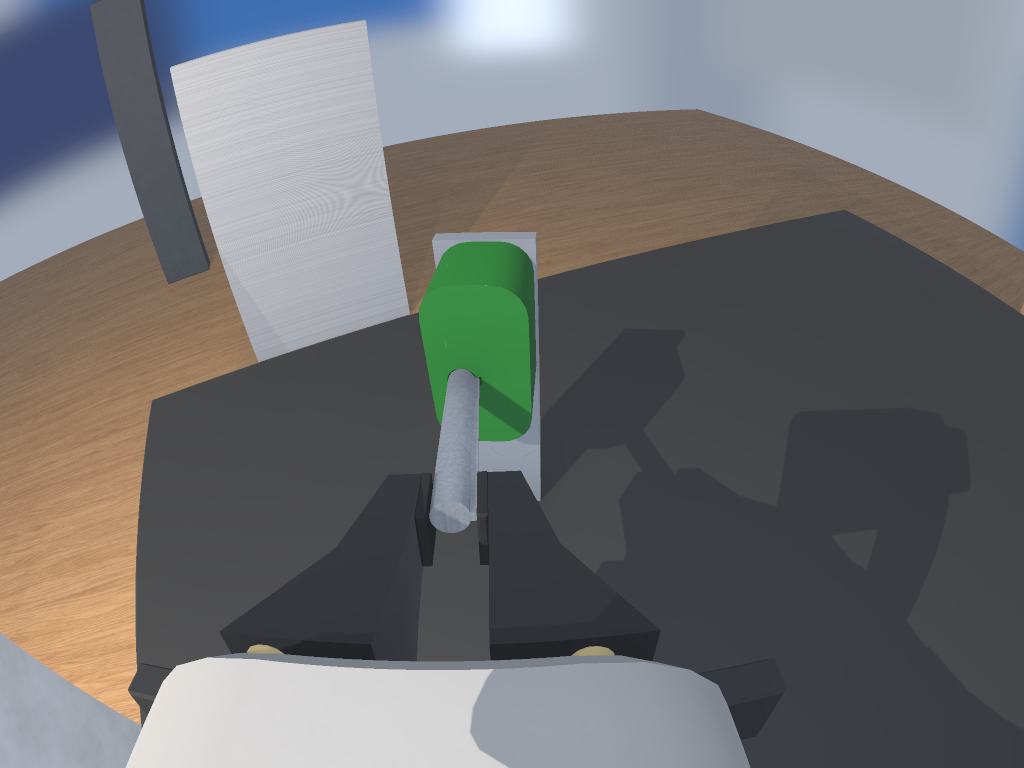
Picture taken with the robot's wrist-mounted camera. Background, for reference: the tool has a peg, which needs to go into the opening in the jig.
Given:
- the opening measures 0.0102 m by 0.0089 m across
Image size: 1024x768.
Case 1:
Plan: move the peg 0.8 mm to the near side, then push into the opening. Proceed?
Not yet. That move goes the wrong way. Tilt the peg's tail end 3.6° left and 17.1° to the far side, pivoting on its tip. Shift the peg 0.8 mm to the far side. Then guide it straight in.

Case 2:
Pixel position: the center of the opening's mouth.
(462, 380)

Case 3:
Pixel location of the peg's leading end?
(461, 381)

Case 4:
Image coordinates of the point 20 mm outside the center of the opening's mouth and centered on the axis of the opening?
(450, 428)

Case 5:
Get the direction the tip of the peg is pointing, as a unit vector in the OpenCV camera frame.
[-0.04, -0.41, 0.91]

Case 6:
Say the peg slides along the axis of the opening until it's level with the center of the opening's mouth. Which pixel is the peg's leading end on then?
(462, 378)

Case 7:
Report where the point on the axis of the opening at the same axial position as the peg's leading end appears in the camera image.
(461, 383)
